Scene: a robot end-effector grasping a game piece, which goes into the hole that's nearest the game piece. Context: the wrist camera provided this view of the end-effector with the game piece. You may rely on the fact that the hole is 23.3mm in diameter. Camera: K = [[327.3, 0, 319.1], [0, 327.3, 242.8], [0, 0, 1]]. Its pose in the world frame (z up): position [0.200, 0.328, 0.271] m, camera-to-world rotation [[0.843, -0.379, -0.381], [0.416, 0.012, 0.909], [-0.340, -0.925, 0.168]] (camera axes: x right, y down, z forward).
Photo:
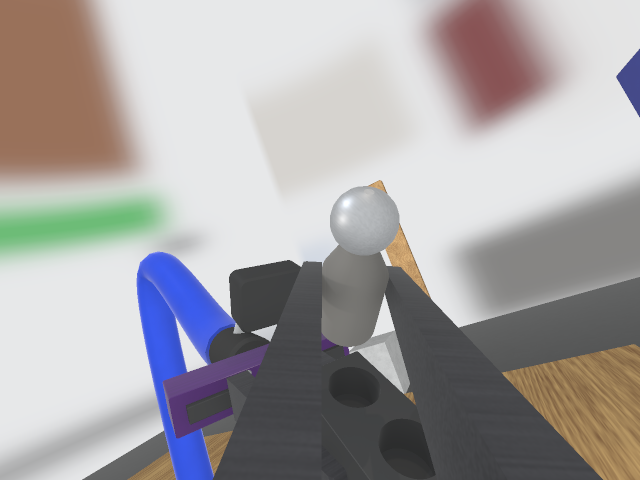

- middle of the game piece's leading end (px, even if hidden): (346, 321)
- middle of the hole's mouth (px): (354, 385)
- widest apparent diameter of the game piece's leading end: 55 px
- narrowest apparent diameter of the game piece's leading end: 45 px
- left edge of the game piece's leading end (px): (319, 317)
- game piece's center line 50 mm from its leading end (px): (363, 222)
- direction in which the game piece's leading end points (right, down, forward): [-0.05, 0.75, 0.66]
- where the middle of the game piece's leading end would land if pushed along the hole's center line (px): (340, 389)
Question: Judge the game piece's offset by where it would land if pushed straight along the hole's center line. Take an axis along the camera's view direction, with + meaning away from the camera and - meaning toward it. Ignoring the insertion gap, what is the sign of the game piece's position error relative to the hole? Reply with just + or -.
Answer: -
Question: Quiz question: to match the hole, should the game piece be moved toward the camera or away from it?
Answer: Away from it
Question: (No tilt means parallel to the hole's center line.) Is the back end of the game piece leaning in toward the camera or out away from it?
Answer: toward
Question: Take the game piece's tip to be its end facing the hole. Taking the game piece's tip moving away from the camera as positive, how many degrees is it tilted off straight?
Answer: 20°
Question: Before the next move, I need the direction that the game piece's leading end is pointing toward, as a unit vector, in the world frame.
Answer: [-0.58, 0.59, -0.56]
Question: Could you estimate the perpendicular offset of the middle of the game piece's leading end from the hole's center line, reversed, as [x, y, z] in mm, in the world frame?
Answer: [4.5, 4.4, -1.2]
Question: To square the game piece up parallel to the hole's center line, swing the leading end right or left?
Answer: right
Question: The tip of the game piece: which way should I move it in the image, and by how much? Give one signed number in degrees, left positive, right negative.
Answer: -4°
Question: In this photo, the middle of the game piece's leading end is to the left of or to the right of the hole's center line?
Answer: left
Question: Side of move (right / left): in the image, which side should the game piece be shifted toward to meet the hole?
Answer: Right
